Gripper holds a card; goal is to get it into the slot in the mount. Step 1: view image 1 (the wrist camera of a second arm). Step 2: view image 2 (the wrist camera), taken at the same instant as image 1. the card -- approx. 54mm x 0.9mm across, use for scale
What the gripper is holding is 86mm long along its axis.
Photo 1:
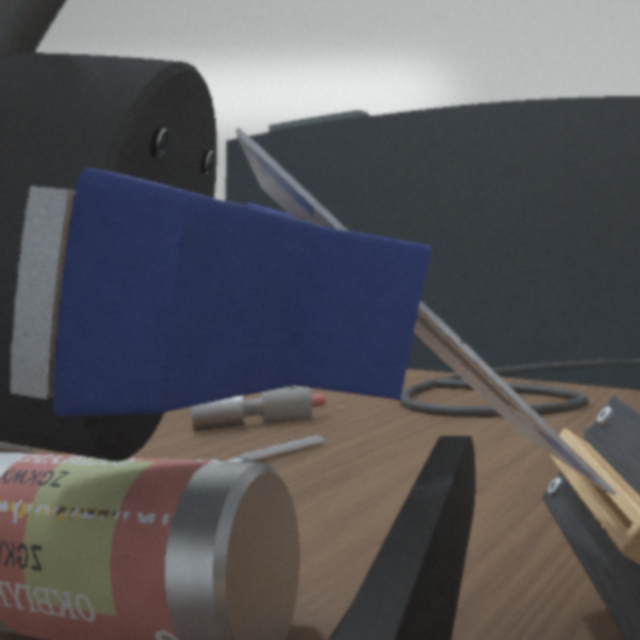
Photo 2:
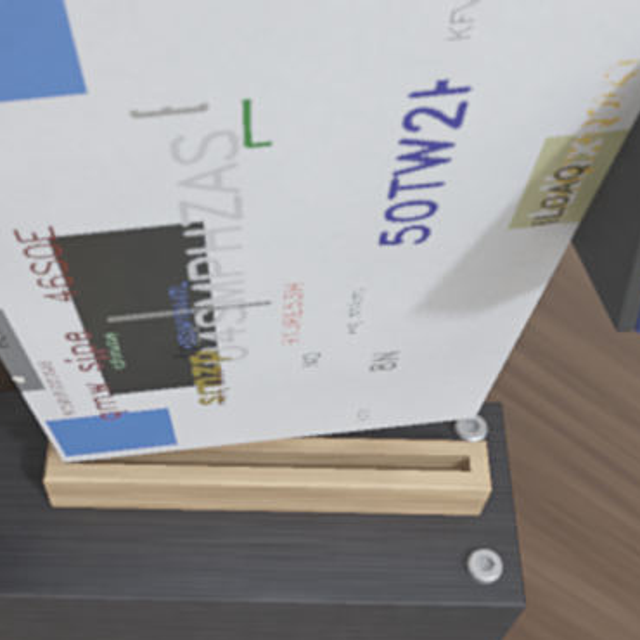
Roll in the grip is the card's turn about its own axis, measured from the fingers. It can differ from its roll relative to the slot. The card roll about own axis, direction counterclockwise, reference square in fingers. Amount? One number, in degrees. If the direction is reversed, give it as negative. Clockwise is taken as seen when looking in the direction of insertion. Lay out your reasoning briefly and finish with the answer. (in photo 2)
Across its leading end, its midline runs from (74, 458) to (463, 415)
Square in the fingers, that would run from (75, 435) to (465, 438)
So it's rolled about 7° counterclockwise
=> 7
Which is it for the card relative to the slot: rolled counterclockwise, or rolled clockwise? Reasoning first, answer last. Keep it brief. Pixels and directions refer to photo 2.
Across its leading end, its midline runs from (74, 458) to (463, 415)
Matched to the slot, that would run from (75, 435) to (465, 438)
So it's rolled about 7° counterclockwise
=> Counterclockwise
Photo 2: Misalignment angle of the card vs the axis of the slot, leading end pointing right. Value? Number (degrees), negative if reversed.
1
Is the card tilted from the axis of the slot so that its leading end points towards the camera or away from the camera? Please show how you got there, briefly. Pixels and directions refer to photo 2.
If it were straight, the card would be seen about 31° from end-on
It's seen about 20° from end-on
Its back end leans 31 - 20 = 11° towards the camera, so its leading end points away from the camera
=> Away
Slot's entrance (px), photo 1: (587, 478)
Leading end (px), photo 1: (563, 460)
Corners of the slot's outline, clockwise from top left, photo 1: (560, 438), (633, 523), (624, 535), (554, 447)
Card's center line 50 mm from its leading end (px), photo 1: (386, 291)
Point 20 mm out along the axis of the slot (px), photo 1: (510, 429)
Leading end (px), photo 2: (270, 436)
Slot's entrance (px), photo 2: (268, 459)
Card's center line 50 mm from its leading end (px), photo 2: (271, 227)
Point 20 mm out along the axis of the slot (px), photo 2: (273, 376)
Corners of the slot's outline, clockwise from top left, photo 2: (66, 446), (469, 455), (471, 472), (64, 463)
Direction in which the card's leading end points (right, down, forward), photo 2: [0.01, 0.29, 0.96]
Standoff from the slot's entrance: 6.8 mm
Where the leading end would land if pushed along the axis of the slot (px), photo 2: (268, 462)
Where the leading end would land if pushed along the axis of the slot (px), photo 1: (588, 476)
